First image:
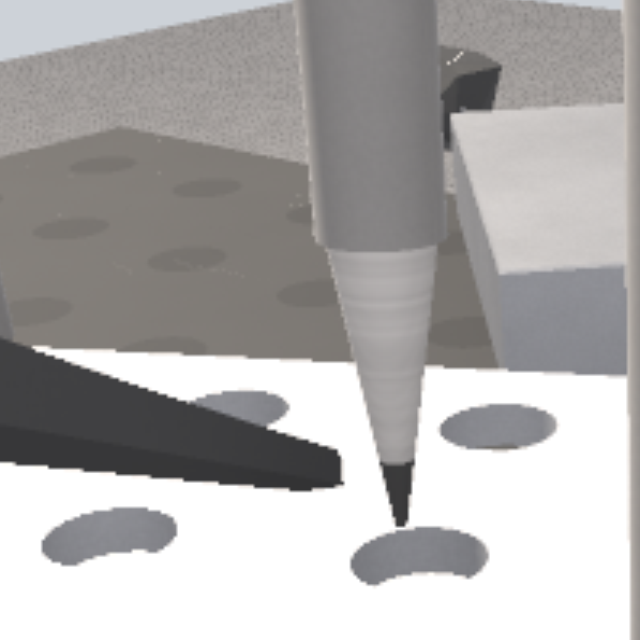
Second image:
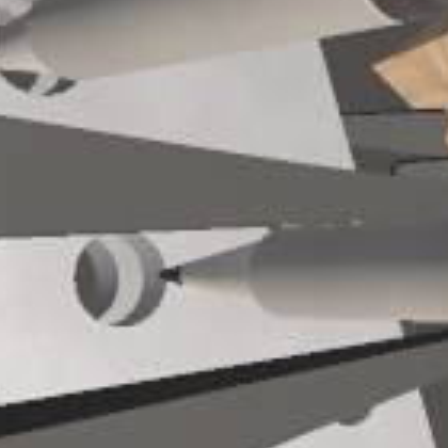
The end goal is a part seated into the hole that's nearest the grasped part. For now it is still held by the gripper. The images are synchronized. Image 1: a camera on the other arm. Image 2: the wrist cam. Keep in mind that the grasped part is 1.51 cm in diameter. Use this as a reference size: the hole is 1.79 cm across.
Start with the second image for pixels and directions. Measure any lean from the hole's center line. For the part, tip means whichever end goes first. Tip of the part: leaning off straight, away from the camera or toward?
Away
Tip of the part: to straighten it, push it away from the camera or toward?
Toward
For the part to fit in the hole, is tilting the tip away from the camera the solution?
No
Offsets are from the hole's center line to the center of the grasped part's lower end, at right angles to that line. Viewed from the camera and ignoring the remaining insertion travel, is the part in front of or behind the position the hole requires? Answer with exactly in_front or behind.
behind
